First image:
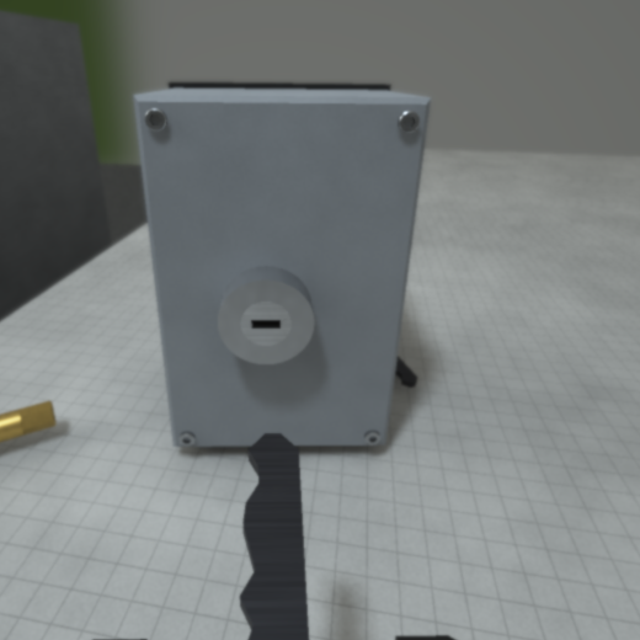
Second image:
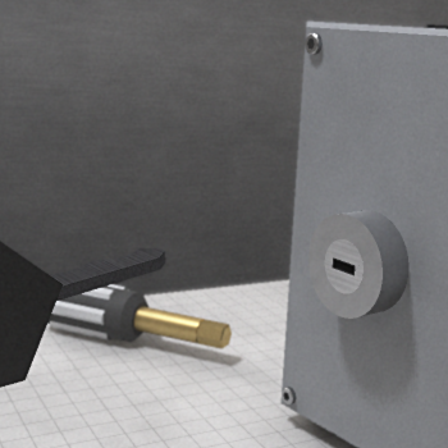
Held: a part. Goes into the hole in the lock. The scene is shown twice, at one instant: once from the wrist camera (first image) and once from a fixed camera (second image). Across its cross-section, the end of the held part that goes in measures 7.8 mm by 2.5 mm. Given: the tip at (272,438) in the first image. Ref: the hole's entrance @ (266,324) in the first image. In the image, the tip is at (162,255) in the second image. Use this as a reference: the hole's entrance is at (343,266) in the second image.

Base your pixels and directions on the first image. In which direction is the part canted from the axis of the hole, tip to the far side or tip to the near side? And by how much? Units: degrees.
Near side, 7°
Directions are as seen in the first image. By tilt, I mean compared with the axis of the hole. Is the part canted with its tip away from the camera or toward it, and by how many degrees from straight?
Tip toward the camera, 7°
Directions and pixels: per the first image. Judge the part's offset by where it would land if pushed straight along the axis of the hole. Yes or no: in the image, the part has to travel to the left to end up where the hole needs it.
Yes
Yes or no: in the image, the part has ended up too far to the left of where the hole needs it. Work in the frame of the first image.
No
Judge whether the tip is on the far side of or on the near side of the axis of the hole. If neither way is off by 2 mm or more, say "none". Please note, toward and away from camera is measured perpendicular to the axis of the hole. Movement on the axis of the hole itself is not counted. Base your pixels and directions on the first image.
Near side
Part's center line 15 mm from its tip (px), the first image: (272,534)
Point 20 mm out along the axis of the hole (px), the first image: (264,366)
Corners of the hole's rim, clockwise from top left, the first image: (251,319), (280,319), (280,328), (251,328)
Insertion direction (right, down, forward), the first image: [-0.02, -0.41, 0.91]
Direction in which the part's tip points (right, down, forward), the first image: [-0.02, -0.52, 0.85]
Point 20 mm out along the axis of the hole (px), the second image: (282,278)
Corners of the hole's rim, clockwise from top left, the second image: (333,257), (355,265), (354,276), (332,267)
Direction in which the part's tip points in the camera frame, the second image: [0.76, -0.29, 0.59]
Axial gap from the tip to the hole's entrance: 54.2 mm
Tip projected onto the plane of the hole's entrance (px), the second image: (352,227)
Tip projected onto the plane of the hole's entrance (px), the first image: (272,289)
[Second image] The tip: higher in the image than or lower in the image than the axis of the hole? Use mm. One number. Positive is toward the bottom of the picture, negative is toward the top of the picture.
-9.3
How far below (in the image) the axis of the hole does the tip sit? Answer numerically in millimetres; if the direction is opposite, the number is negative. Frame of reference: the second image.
-9.3
